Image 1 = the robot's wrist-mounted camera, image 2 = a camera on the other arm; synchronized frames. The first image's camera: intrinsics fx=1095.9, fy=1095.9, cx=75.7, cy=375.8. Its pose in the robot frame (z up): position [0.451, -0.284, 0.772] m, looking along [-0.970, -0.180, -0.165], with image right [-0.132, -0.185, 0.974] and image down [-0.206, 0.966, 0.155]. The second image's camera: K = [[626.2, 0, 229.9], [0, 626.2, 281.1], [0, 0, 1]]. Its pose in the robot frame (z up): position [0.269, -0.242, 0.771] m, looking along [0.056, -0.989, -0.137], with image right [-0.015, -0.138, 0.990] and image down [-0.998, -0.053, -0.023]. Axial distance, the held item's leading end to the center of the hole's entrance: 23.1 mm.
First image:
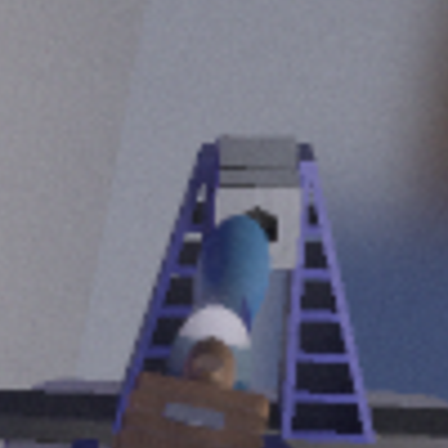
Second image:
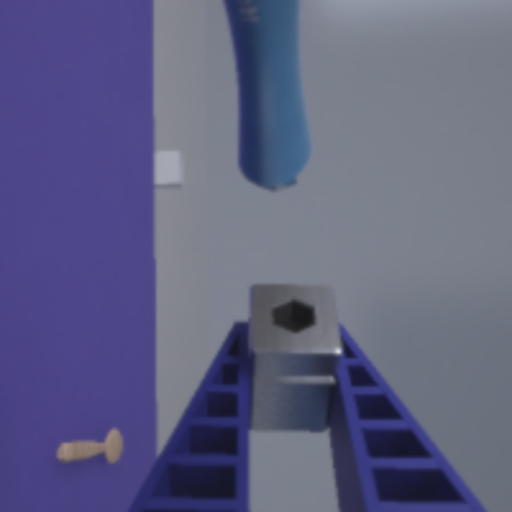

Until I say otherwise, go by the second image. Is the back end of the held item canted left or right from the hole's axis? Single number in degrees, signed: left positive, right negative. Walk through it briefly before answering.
Tip at (277, 179)
20 mm back along its center line: (267, 50)
If it were straight, that would be at (284, 50)
The difference has a component of 17.0 px left
At about 7.63 px/mm, that's 17.0 / 7.63 = 2.2 mm
Its back end leans asin(2.2 / 20) = 6° that way, so its tip points right
So: 6
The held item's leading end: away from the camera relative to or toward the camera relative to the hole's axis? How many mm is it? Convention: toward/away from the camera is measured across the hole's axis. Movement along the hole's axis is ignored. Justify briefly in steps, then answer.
The second image: tip at (277, 179), hole at (293, 315)
The first image: tip at (236, 259), hole at (255, 229)
Let g be the gap along the axis, d the offset away from the second image's camera, and s the offset to the right in the second image
s ≈ -4.3 mm
In the second image it looks 20.3 mm out along the axis: 0.7 g + 0.71 d + 0.02 s = 20.3
In the first image it looks 4.4 mm out along the axis: 0.44 g - 0.88 d + 0.17 s = 4.4
Solving: g = 23.2 mm, d = 5.8 mm
So: away, 5.8 mm
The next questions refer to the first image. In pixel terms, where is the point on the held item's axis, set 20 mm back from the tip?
(220, 325)
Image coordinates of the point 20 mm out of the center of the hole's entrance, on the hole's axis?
(258, 285)
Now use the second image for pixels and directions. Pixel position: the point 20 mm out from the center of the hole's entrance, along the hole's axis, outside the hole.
(302, 220)
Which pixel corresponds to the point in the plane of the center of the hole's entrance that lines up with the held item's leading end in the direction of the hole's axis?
(270, 290)
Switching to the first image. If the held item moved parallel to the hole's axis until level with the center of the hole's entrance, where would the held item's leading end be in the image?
(235, 195)
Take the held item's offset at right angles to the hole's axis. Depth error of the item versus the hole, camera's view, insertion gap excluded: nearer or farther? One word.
nearer
